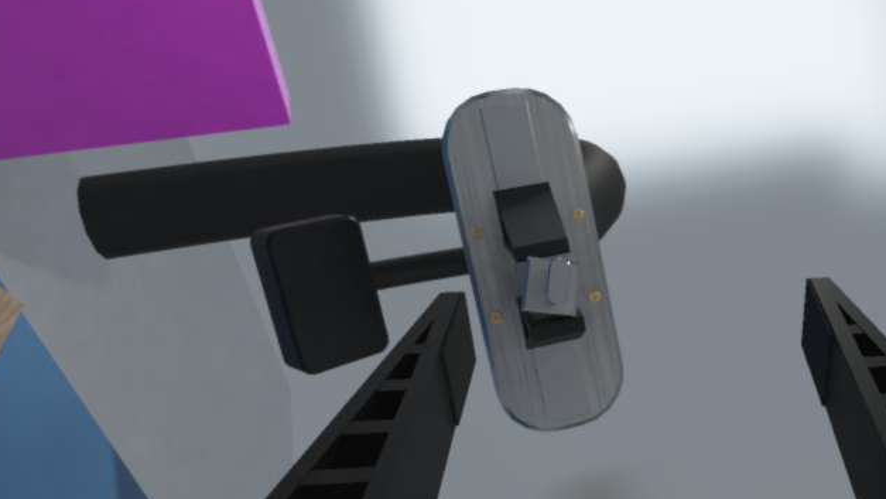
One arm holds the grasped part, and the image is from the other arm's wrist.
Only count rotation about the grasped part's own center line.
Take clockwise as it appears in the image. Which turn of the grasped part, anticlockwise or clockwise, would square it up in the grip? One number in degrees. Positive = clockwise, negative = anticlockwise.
-17.8
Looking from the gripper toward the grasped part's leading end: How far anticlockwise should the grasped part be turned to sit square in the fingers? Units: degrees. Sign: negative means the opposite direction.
-17.8
